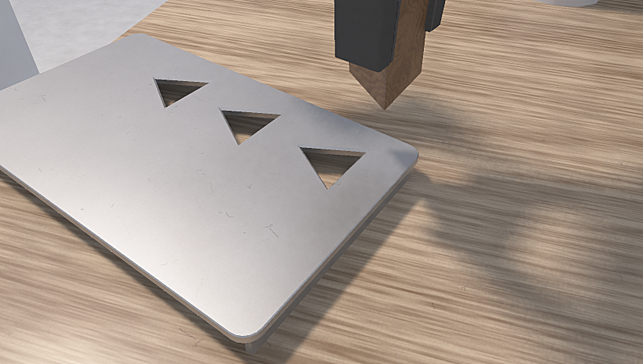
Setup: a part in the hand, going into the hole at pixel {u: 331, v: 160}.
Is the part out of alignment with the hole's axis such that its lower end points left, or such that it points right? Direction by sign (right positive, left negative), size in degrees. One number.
4

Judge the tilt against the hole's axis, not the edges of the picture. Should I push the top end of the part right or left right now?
Right

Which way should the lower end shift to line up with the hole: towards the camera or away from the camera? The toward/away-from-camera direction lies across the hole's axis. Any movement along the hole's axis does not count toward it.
Towards

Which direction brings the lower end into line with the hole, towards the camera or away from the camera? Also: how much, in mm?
9.4 mm towards

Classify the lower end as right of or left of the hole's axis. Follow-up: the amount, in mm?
19.1 mm right

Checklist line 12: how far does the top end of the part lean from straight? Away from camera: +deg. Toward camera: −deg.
-4°

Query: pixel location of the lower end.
(384, 84)

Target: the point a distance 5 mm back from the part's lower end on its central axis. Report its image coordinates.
(385, 73)

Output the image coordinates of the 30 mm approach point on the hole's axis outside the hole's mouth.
(334, 100)

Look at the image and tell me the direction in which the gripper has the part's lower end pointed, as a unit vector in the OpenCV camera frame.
[0.05, 0.69, 0.72]

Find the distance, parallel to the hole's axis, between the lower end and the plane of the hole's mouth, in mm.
33.3 mm

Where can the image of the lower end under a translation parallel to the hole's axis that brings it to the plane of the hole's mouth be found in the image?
(376, 150)

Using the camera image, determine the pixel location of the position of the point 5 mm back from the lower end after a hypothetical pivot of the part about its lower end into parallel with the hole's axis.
(386, 72)

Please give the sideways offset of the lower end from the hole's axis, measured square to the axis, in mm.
21.3
